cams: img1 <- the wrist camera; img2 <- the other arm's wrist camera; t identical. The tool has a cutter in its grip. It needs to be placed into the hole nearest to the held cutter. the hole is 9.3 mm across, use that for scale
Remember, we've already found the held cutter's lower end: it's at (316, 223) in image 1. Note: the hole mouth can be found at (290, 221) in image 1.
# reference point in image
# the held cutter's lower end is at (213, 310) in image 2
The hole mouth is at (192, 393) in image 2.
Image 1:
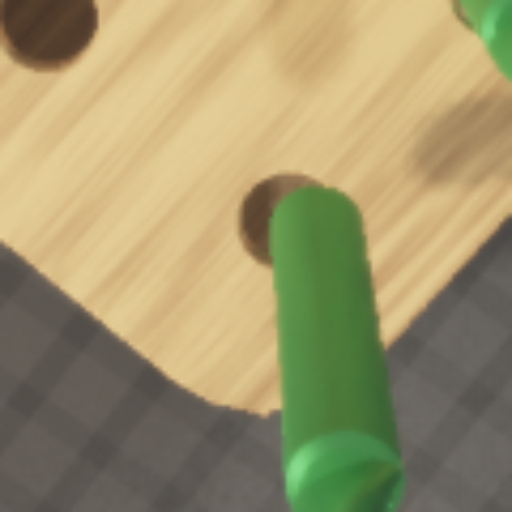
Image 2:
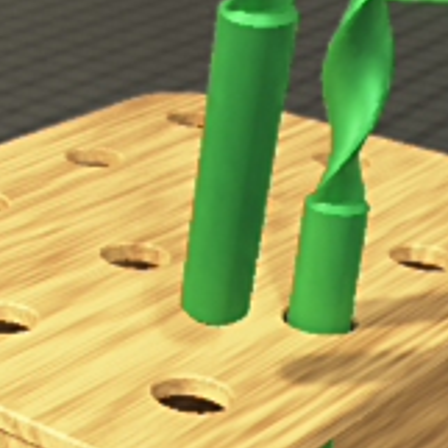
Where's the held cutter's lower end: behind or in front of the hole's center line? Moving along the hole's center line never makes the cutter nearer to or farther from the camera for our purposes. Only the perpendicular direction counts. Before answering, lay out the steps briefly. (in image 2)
Image 2: leading end at (213, 310), hole at (192, 393)
Image 1: leading end at (316, 223), hole at (290, 221)
Let g be the gap along the axis, d the offset away from image 2's camera, and s the offset to the right in image 2
s ≈ 1.3 mm
In image 2 it looks 9.9 mm out along the axis: 0.89 g + 0.46 d = 9.9
In image 1 it looks 0.4 mm out along the axis: 0.34 g - 0.9 d + 0.28 s = 0.4
Solving: g = 9.3 mm, d = 3.5 mm
So: behind
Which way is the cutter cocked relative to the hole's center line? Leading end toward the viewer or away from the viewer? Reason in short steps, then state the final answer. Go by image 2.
If it were straight, the cutter would be seen about 66° from end-on
It's seen about 58° from end-on
Its tail end leans 66 - 58 = 8° toward the viewer, so its leading end points away from the viewer
So: away
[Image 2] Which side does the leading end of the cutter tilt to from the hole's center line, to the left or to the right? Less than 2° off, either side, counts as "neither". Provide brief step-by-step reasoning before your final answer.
Leading end at (213, 310)
30 mm back along its center line: (248, 74)
If it were straight, that would be at (243, 60)
The difference has a component of 6.7 px to the right
At about 9.49 px/mm, that's 6.7 / 9.49 = 0.7 mm
Its tail end leans asin(0.7 / 30) = 1° that way, so its leading end points to the left
So: neither
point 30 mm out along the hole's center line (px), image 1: (306, 357)
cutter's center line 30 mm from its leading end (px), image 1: (338, 422)
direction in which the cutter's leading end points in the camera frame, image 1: [0.00, -0.28, 0.96]
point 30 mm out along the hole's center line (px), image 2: (220, 151)
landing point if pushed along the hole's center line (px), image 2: (205, 381)
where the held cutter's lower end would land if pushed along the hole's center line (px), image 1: (311, 188)
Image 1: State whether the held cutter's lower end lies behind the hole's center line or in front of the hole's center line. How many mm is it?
in front, 2.9 mm
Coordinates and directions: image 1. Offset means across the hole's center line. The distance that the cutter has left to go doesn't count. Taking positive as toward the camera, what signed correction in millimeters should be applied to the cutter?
-2.9 mm
